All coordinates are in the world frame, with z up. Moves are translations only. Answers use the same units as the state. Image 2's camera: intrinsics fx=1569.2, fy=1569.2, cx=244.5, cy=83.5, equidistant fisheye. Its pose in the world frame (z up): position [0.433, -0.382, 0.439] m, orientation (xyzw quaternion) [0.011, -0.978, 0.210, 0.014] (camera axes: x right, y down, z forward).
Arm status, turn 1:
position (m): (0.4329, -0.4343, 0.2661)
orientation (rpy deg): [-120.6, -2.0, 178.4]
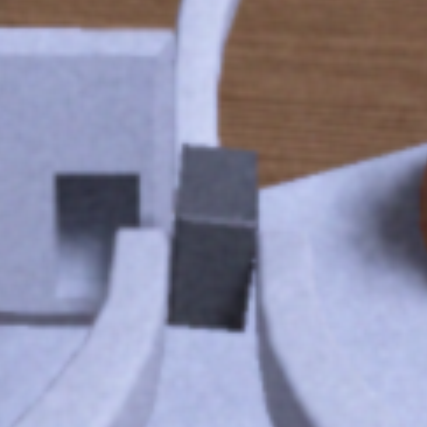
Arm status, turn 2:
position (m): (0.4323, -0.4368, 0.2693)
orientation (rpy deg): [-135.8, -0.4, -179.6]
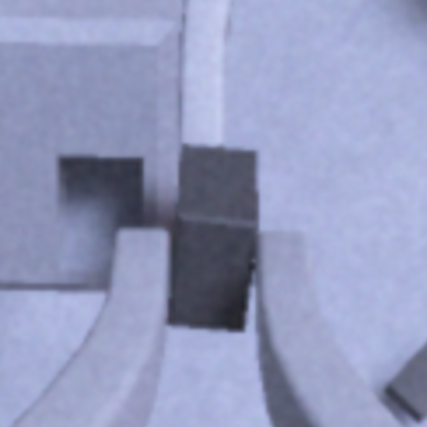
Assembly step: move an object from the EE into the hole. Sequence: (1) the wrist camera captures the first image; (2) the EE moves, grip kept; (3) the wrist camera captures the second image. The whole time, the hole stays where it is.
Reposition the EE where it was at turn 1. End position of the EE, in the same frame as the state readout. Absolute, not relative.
(0.4329, -0.4343, 0.2661)
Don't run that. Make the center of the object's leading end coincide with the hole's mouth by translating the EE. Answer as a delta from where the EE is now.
(0.0144, -0.0011, -0.0104)
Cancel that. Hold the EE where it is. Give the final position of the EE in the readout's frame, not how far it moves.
(0.4323, -0.4368, 0.2693)
